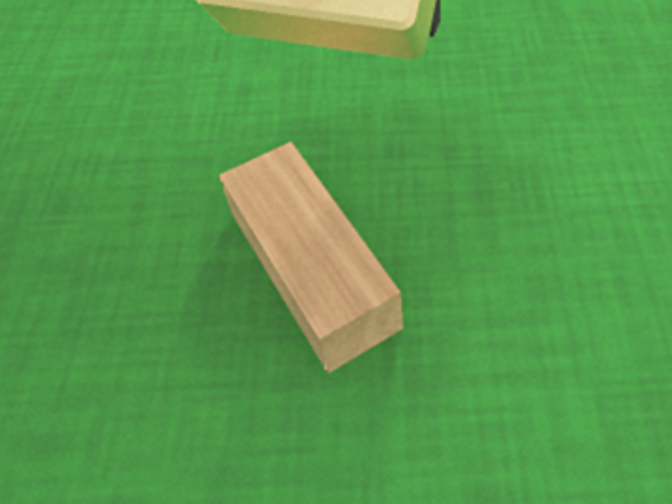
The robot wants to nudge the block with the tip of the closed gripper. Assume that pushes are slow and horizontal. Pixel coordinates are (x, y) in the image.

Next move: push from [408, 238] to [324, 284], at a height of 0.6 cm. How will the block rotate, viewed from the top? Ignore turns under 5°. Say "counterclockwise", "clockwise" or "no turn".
clockwise
